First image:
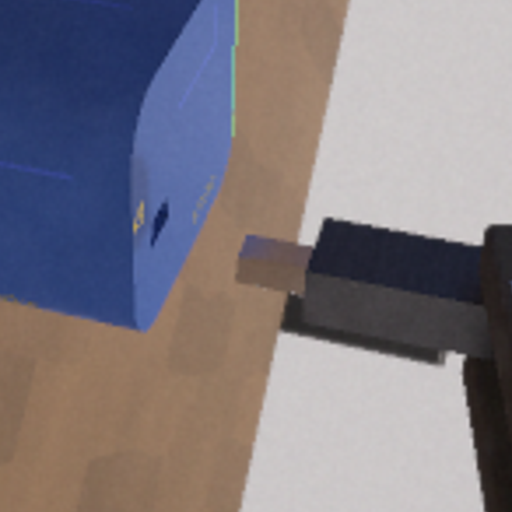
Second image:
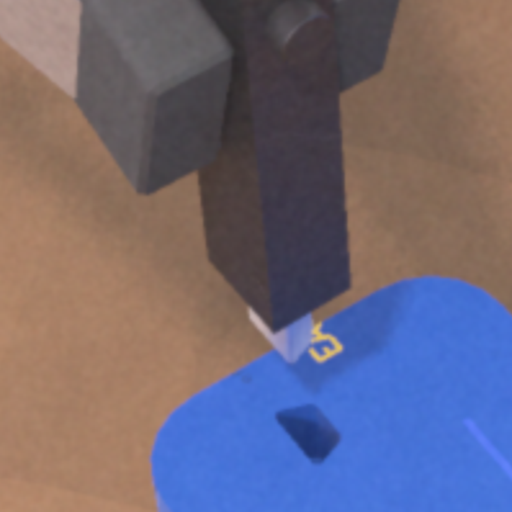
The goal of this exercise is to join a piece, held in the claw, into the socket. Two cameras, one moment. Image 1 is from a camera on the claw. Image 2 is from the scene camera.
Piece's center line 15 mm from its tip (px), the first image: (379, 281)
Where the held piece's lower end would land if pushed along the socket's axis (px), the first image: (151, 235)
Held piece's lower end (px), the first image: (242, 254)
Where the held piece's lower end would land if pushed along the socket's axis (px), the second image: (292, 406)
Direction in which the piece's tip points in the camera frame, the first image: [-0.96, -0.17, 0.20]
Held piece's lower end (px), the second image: (284, 332)
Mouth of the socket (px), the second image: (311, 430)
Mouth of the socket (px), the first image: (159, 220)
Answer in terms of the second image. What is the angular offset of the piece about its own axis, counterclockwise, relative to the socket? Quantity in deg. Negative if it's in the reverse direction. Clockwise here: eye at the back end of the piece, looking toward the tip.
+1
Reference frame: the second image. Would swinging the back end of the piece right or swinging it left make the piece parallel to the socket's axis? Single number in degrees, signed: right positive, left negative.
-1
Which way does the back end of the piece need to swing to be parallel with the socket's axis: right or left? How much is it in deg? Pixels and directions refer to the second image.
Left, 1 degree
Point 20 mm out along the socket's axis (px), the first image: (335, 257)
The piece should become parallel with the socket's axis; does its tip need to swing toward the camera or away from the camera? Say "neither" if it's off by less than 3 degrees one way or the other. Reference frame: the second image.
neither
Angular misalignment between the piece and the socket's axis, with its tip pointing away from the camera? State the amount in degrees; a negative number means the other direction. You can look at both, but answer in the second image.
+1
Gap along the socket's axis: 10.3 mm
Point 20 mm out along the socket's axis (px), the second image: (296, 283)
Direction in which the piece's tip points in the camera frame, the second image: [-0.03, 0.59, 0.81]
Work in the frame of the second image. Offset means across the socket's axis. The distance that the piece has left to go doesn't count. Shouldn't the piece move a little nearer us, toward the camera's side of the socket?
Yes
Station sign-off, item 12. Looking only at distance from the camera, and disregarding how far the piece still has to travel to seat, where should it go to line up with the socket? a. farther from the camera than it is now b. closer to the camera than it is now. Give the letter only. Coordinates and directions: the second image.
b
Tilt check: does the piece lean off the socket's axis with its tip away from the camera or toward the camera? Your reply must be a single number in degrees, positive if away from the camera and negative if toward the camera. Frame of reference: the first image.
-1
